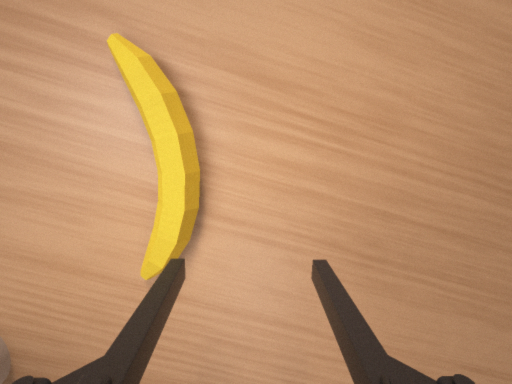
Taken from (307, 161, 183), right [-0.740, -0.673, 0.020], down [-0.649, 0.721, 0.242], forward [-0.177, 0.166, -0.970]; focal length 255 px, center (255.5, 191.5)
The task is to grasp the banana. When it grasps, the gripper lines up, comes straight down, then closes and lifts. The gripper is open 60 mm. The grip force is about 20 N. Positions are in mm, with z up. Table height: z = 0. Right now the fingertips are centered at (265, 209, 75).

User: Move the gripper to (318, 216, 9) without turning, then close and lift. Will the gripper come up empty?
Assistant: No

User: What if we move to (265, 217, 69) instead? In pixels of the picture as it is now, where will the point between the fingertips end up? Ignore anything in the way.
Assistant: (238, 273)

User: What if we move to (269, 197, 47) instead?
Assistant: (258, 223)

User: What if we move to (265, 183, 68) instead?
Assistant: (285, 224)

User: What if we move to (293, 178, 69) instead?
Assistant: (248, 178)

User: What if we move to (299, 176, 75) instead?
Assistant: (241, 168)

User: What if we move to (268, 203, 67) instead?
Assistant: (252, 248)

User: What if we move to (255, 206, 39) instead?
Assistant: (264, 243)

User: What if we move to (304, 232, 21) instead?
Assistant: (182, 213)
